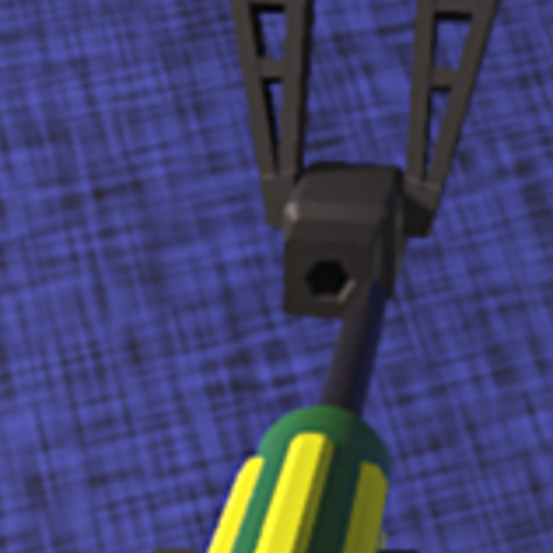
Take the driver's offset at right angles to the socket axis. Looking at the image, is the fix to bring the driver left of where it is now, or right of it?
The fix is to bring it left.
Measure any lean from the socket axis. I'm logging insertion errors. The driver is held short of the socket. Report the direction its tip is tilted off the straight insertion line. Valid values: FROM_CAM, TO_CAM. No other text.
FROM_CAM
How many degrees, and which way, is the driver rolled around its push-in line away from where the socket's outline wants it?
24° counterclockwise.
